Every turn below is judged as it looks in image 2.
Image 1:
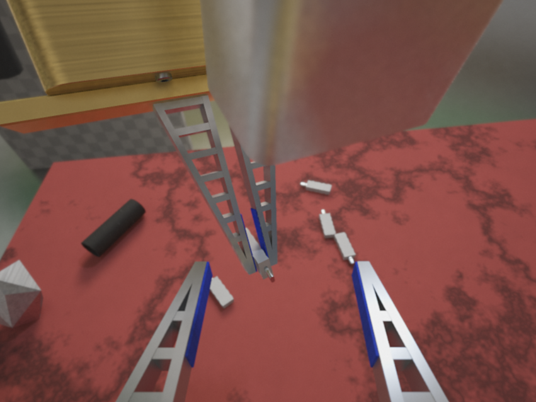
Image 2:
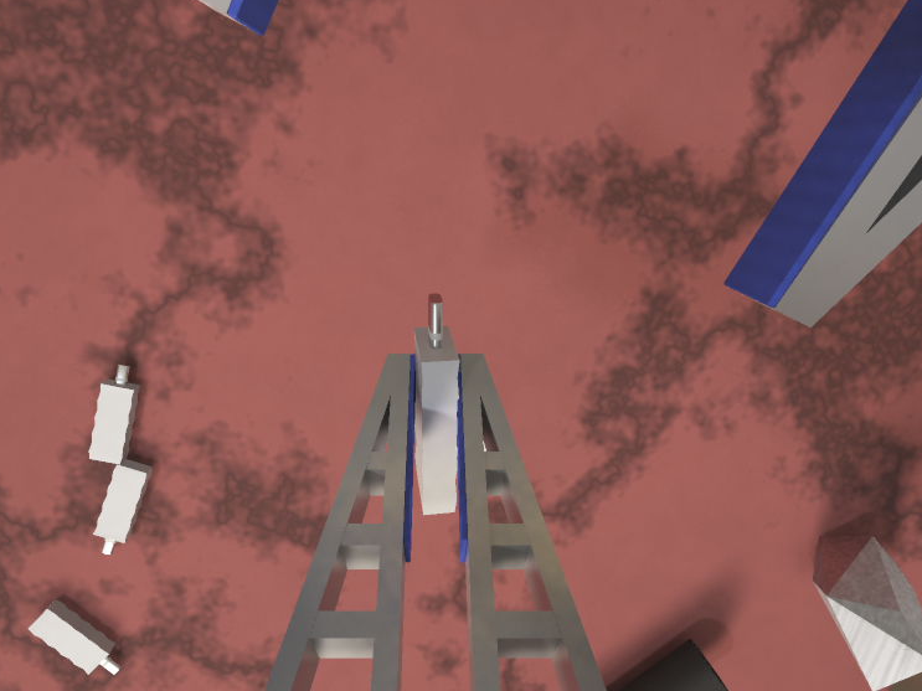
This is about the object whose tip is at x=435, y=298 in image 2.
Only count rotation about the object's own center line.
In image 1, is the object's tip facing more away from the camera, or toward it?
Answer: Toward

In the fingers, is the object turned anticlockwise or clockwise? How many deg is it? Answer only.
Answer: 8° anticlockwise
